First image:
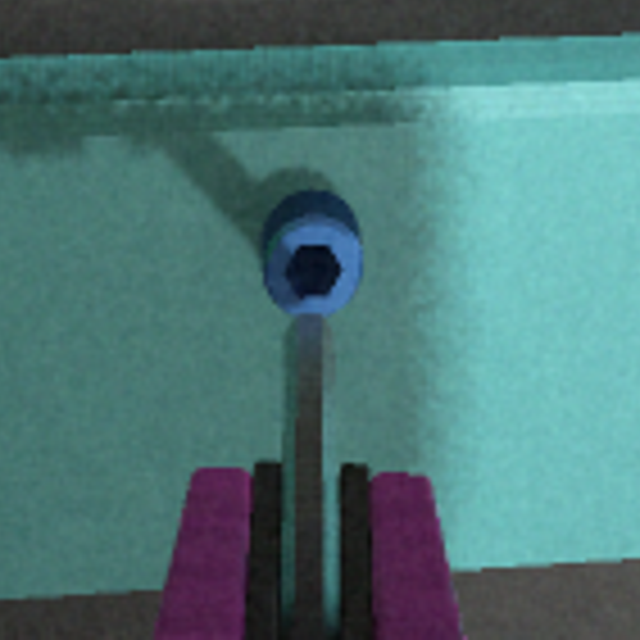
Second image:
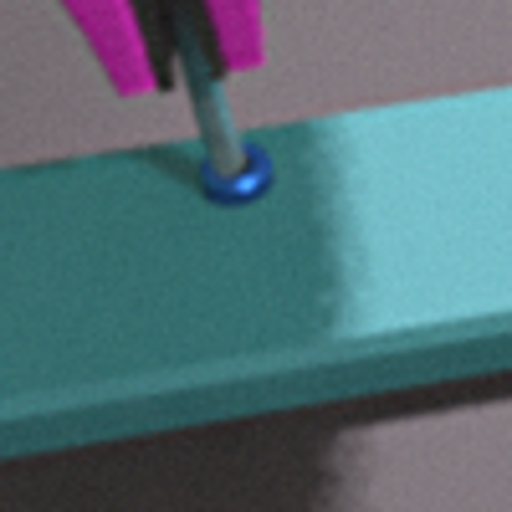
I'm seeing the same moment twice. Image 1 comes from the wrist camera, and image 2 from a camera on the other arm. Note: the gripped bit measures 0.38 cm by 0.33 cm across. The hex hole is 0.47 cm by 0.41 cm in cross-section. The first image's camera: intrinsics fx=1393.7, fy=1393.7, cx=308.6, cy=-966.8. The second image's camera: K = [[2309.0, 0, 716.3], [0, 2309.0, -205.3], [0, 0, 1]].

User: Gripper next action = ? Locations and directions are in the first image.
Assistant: Tilt the gripped bit's back end 5 degrees right and 3 degrees closer to the camera, pivoting on its tip. Shift the gripped bit 0.7 mm right and 2.7 mm closer to the camera. Then push it straight in.

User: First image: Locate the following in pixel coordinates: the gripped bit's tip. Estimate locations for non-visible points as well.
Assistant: (309, 330)

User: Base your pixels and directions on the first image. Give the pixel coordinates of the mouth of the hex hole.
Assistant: (313, 271)

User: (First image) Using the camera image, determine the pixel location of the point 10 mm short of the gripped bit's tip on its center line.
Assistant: (309, 468)

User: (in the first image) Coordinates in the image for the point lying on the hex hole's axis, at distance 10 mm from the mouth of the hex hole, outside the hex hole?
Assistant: (323, 392)

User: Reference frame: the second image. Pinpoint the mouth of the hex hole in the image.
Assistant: (234, 163)

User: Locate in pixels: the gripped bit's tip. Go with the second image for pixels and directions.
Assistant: (229, 166)

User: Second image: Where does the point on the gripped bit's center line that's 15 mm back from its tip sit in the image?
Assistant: (199, 69)

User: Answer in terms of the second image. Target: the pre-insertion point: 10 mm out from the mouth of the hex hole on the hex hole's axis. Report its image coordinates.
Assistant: (221, 95)

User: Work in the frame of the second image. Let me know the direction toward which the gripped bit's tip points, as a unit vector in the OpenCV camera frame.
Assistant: [0.08, 0.79, 0.60]

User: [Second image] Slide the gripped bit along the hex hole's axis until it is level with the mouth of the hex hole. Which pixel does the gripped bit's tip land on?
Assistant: (231, 180)

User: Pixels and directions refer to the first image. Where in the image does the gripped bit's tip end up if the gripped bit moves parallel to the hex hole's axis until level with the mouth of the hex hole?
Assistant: (307, 306)
